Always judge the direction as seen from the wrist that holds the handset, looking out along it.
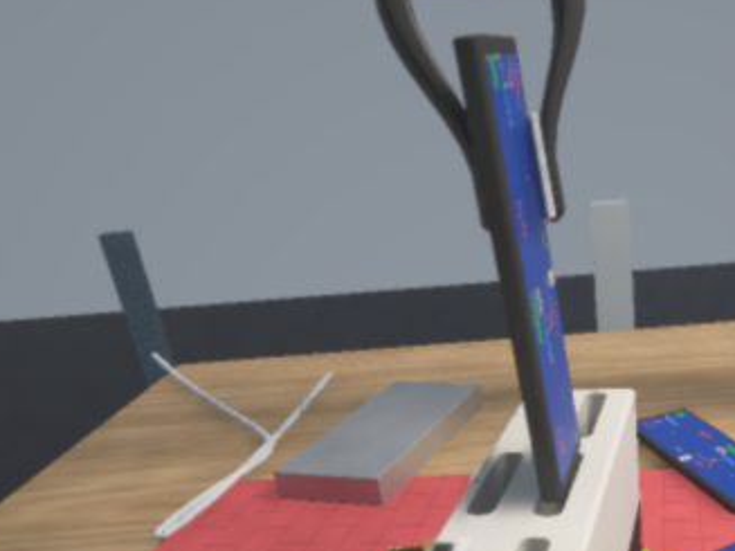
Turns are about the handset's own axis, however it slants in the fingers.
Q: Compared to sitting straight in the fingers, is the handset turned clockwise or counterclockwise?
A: clockwise
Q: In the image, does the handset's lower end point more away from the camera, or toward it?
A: away
